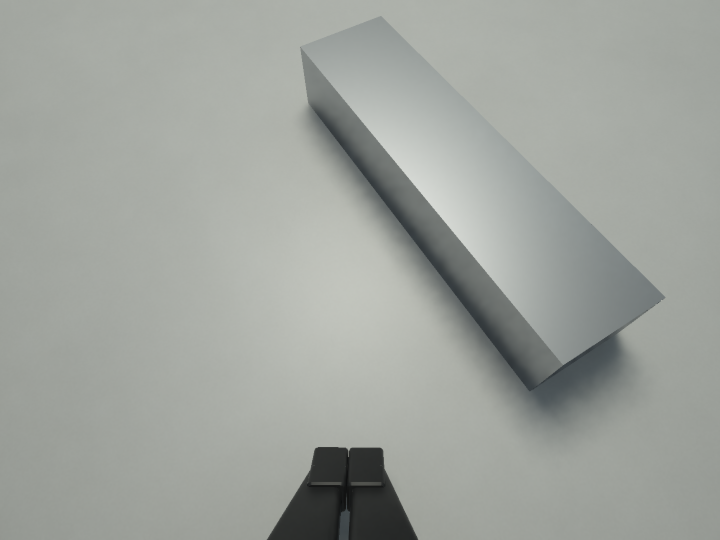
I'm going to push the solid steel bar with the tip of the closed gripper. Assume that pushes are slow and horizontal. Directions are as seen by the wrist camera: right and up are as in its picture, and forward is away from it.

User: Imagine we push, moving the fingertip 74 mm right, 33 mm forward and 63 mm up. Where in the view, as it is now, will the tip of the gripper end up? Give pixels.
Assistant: [568, 236]

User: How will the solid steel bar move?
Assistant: It slides, and turns counterclockwise by about 30° (seen from above).

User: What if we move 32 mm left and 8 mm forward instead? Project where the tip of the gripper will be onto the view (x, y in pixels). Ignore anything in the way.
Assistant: [238, 448]

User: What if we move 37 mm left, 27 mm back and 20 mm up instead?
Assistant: [170, 419]

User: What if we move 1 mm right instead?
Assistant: [354, 459]

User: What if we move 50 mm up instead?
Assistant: [348, 275]
